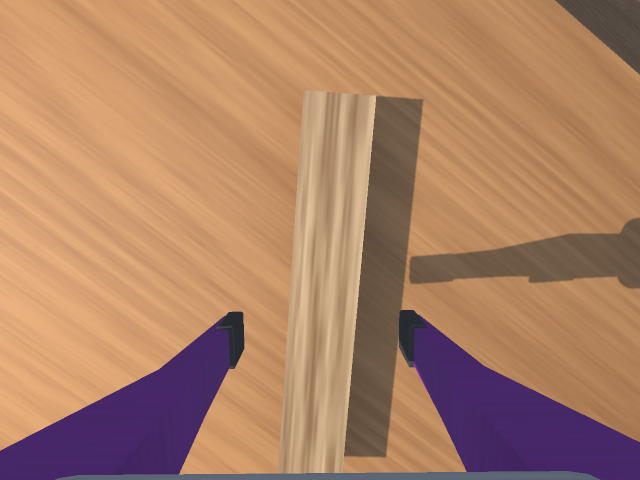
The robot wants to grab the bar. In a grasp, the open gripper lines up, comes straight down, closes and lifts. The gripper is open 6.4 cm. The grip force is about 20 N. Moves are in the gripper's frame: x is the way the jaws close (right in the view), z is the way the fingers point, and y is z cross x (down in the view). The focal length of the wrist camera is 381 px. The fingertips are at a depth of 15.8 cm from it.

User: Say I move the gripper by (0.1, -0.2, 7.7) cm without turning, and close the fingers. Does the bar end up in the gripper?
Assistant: Yes.

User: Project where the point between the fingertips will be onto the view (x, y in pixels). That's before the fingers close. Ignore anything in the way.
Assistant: (322, 282)

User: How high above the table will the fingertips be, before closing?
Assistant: 1.1 cm

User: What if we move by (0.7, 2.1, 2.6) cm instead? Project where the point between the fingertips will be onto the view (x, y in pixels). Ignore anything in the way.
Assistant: (336, 352)

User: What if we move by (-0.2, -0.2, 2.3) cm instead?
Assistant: (317, 307)

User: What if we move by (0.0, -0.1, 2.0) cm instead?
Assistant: (321, 313)

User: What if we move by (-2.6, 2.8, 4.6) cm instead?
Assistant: (274, 350)

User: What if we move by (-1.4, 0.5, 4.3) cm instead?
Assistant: (294, 311)

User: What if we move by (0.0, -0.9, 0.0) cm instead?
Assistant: (322, 309)

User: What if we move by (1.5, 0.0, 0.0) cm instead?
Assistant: (357, 329)

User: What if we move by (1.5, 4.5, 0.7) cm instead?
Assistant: (356, 421)
